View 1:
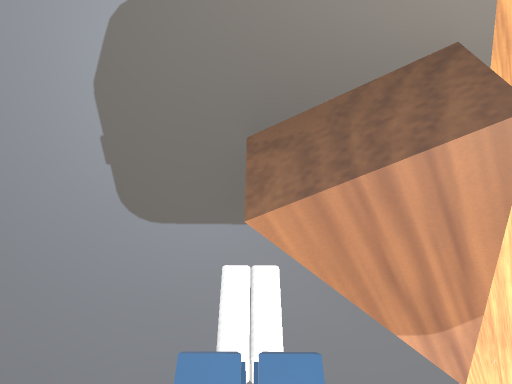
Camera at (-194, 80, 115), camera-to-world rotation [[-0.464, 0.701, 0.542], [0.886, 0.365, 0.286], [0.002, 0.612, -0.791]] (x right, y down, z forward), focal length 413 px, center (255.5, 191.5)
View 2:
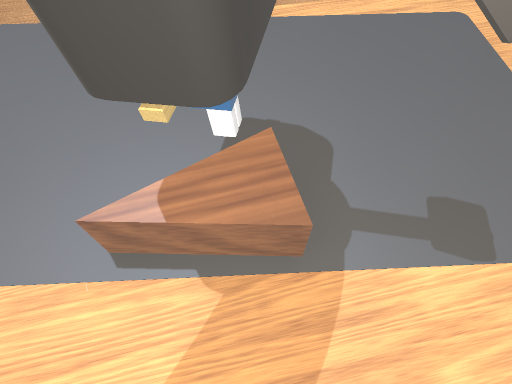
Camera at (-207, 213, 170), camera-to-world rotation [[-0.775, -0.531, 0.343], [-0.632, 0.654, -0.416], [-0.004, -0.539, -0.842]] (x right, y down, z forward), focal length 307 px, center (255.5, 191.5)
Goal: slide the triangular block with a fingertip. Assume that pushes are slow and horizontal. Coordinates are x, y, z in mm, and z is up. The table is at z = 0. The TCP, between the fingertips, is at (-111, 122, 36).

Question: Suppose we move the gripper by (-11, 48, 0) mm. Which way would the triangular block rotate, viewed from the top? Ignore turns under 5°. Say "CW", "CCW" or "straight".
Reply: CCW

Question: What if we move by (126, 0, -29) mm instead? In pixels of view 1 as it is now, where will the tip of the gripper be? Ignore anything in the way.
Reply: (138, 378)
